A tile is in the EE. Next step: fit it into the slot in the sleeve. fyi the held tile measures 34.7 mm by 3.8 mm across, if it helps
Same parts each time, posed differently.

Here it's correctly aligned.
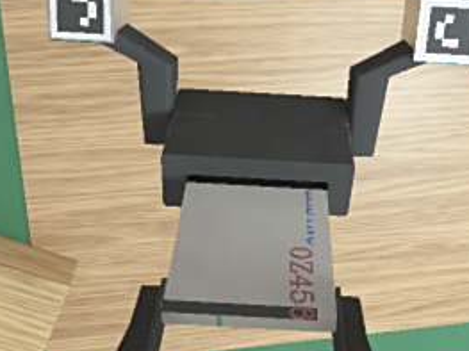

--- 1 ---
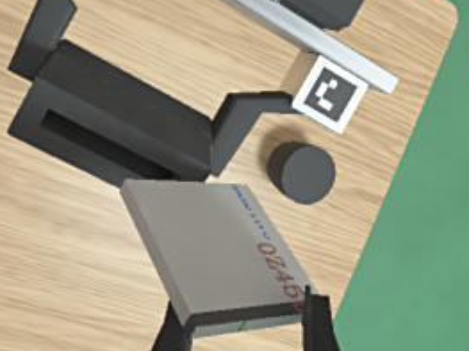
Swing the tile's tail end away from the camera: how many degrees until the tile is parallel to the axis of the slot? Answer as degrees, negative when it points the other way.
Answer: -14.0
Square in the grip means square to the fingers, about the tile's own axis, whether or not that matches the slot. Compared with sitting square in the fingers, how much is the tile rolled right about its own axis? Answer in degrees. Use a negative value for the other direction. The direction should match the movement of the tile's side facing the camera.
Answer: 28.2
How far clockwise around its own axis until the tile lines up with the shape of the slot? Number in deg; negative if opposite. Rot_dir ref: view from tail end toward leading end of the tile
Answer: 7.5
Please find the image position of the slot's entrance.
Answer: (112,151)
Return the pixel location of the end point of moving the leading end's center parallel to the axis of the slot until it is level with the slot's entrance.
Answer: (187,169)

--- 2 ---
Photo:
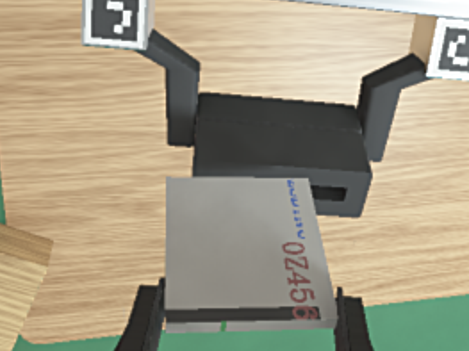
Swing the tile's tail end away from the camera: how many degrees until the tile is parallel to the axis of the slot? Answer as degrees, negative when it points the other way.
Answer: -3.6
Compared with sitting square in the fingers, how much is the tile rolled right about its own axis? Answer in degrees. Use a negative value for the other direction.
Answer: 4.3
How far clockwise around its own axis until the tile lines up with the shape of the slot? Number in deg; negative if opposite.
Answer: 0.4
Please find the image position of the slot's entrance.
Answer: (280,190)
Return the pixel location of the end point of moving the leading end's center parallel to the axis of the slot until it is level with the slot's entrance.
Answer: (237,156)
